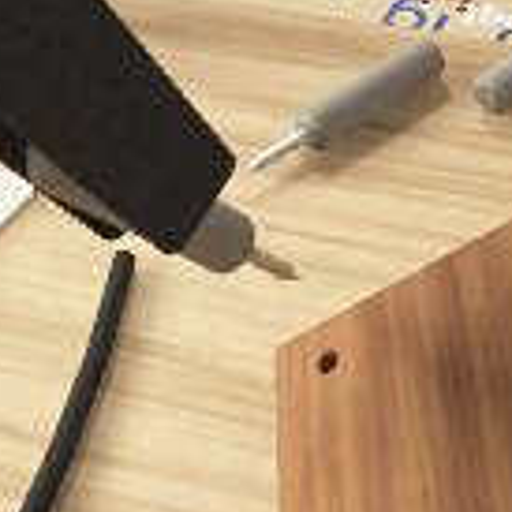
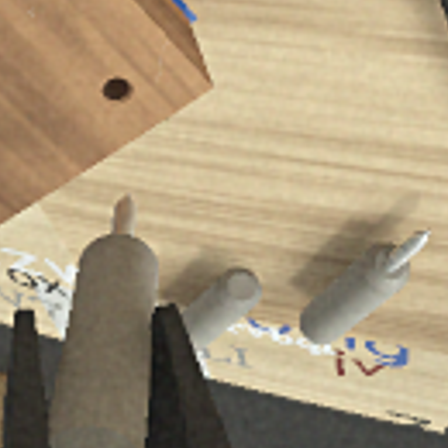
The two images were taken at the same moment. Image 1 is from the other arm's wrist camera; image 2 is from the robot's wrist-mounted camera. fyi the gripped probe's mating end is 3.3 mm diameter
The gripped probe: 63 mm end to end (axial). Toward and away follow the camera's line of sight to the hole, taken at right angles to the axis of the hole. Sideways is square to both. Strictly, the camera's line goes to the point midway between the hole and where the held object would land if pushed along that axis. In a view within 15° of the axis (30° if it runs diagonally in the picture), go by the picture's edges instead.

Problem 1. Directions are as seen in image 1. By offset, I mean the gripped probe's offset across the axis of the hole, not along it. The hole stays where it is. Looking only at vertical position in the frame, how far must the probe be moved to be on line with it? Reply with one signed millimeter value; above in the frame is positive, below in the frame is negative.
-7.5 mm
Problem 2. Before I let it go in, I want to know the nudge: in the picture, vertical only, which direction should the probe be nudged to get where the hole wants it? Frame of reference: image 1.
Down
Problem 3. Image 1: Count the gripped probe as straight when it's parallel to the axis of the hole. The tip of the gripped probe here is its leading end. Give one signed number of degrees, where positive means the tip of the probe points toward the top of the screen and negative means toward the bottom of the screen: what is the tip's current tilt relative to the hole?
10
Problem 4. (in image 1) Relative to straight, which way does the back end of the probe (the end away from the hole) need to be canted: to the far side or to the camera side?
Far side
